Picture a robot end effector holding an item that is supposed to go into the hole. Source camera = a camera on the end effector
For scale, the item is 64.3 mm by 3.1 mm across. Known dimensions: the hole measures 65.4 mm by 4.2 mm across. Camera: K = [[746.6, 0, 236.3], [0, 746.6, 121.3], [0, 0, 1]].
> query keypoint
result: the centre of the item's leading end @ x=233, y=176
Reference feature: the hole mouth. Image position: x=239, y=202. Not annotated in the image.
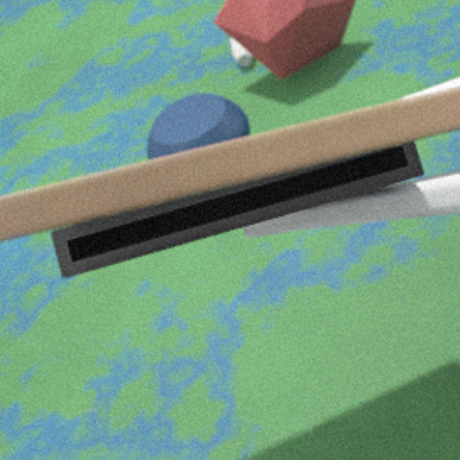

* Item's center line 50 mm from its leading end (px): x=242, y=169
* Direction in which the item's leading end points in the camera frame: [-0.03, 0.09, 1.00]
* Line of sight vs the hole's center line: 2°
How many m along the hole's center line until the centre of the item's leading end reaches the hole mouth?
Can't tell exactly from nearly end-on: about 0.0000 to 0.0120 m. A side view would settle it.
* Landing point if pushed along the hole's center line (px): x=233, y=177
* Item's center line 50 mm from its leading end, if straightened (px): x=242, y=169
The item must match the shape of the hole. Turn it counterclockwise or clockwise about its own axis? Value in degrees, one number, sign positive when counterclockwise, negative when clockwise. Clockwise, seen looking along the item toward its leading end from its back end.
2
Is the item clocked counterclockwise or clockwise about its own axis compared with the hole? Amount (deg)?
Clockwise, 2°
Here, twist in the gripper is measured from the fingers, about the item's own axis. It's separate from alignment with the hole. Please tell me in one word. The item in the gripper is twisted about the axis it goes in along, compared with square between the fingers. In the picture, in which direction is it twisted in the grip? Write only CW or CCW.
CCW
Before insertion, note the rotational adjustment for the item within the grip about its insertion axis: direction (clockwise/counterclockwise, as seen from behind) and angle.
Clockwise, 9°
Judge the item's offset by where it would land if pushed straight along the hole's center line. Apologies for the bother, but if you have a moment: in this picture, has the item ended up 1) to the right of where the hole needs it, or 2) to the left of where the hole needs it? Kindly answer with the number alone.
2
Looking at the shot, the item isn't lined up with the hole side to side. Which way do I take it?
Right
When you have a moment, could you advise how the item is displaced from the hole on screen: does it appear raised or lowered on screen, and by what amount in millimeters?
Raised, 4.8 mm
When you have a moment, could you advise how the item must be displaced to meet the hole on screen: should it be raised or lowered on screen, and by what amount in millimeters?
Lowered, 4.8 mm
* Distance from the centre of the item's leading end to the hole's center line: 0.0050 m
